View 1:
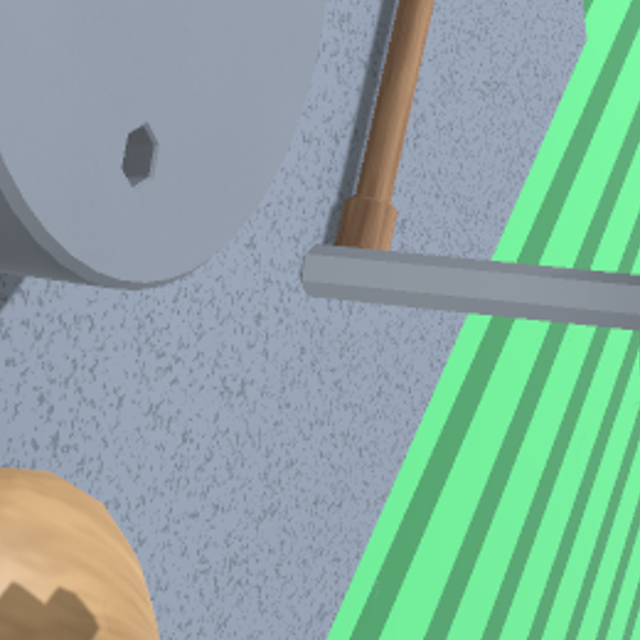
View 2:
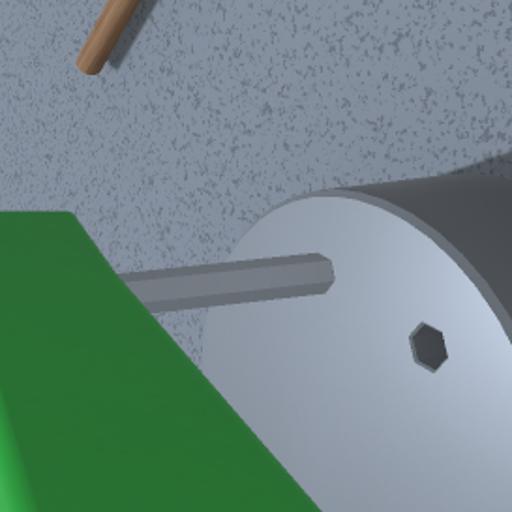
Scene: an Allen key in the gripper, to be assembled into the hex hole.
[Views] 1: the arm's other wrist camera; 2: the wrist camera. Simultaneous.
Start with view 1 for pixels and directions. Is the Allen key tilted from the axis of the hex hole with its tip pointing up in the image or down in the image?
Down

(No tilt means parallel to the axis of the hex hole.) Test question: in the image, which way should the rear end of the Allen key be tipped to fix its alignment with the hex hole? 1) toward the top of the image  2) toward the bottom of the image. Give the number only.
2

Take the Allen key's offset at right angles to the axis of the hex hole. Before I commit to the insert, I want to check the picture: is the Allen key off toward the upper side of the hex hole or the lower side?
It's off toward the lower side in the picture.

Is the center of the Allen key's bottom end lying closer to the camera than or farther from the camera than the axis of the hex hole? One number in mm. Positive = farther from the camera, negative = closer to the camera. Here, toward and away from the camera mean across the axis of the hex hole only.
7.6

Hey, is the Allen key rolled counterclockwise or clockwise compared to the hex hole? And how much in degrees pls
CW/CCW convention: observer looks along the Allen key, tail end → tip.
Clockwise, 1 degree

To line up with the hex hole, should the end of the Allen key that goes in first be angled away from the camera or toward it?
away

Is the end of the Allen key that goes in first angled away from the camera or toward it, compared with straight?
toward
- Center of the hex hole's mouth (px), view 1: [140, 156]
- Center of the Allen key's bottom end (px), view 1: [308, 269]
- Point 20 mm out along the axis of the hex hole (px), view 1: [329, 178]
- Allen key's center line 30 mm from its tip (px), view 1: [607, 299]
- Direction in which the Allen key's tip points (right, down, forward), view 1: [-0.97, -0.09, 0.23]
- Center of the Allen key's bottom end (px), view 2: [323, 272]
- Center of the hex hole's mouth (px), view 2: [427, 347]
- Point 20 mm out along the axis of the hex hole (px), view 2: [300, 369]
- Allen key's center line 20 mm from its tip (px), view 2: [180, 288]
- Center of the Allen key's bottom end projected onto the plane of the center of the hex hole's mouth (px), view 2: [423, 258]
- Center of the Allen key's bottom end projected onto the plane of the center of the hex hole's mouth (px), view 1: [168, 251]

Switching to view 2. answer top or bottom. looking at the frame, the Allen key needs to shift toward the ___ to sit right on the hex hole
bottom
